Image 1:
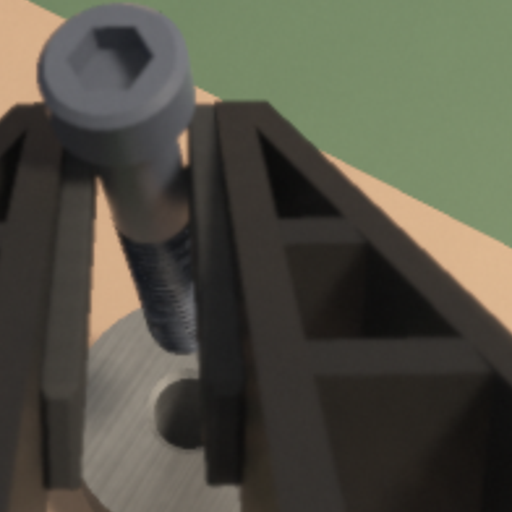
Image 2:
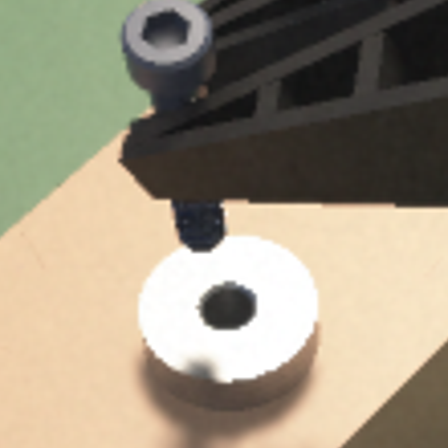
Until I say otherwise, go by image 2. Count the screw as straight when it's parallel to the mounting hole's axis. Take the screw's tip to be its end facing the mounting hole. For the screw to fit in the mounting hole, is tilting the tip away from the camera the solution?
No
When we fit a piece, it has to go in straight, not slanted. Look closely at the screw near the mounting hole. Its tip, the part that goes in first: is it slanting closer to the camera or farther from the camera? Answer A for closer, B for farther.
B
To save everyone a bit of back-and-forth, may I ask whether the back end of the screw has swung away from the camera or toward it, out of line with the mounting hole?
Toward
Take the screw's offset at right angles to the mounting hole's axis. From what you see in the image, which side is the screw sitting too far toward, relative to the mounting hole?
The left
